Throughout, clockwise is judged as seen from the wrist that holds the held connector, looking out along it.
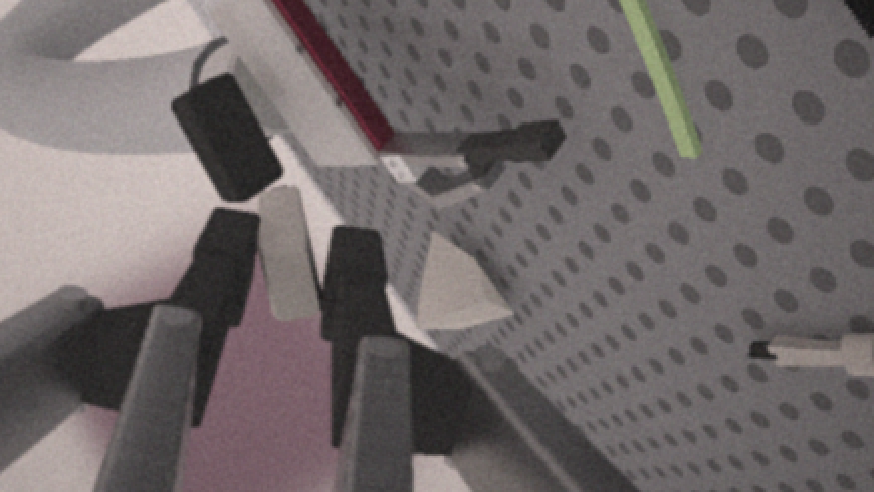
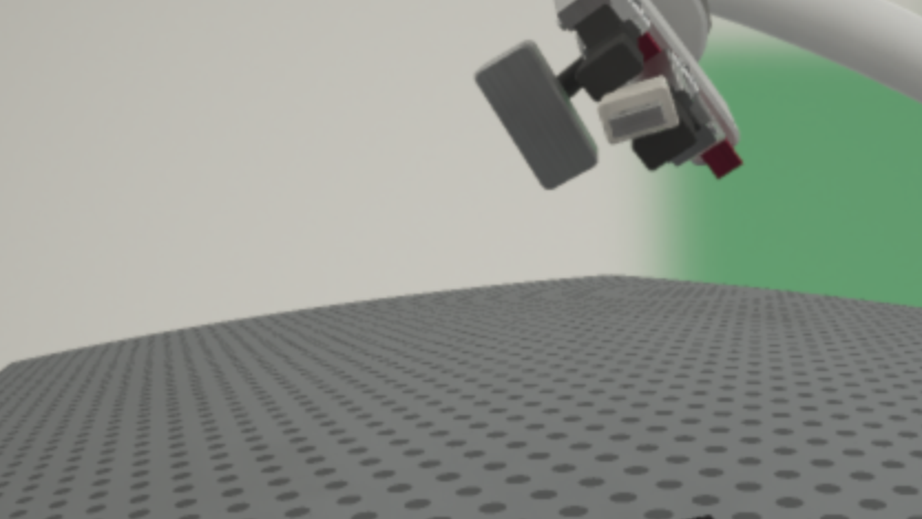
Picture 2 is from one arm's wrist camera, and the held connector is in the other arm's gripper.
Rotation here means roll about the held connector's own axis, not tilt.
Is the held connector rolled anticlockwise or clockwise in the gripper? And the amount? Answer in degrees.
anticlockwise, 19°
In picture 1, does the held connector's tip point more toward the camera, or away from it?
away
